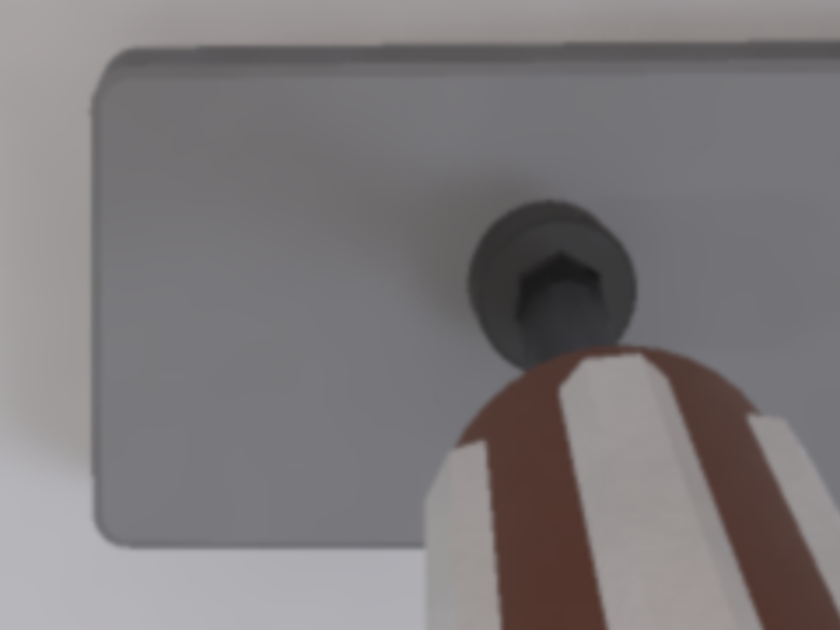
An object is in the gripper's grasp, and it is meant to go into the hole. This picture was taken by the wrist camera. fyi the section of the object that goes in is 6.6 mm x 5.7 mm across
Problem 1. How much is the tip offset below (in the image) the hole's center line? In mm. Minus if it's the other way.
0.1
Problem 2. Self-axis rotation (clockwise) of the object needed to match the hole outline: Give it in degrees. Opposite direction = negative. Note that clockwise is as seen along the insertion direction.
-1
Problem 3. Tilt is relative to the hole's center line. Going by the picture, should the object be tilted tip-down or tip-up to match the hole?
tip-down
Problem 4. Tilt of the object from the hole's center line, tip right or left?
right
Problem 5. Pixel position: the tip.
[558, 299]
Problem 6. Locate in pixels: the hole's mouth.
[557, 297]
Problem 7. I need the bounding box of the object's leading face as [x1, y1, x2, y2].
[519, 259, 597, 340]
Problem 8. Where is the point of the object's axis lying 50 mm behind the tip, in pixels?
[598, 470]
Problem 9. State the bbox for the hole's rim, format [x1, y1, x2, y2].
[515, 252, 599, 341]
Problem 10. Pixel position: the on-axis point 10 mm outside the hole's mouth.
[574, 321]
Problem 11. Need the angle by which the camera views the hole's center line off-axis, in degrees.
12°
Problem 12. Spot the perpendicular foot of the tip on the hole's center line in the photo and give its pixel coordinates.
[558, 298]
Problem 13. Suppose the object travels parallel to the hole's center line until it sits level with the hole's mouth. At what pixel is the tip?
[557, 299]
